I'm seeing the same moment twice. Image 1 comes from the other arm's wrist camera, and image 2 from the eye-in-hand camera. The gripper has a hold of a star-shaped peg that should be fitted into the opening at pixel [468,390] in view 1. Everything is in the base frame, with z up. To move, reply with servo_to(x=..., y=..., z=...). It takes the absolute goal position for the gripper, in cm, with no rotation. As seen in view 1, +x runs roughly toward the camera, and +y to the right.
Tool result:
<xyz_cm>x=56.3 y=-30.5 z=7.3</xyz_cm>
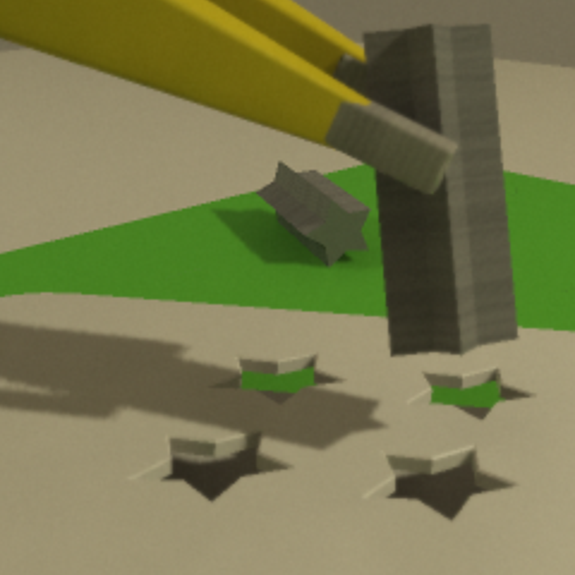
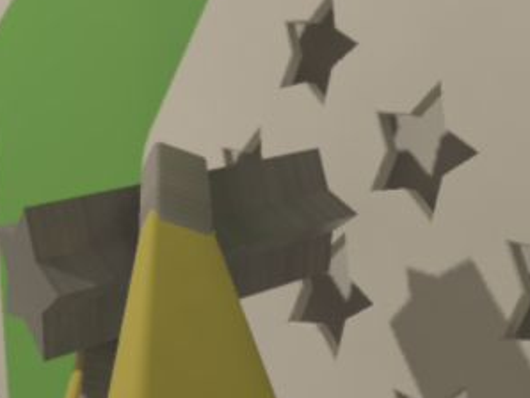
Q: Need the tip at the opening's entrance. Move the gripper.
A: servo_to(x=54.1, y=-30.4, z=5.5)
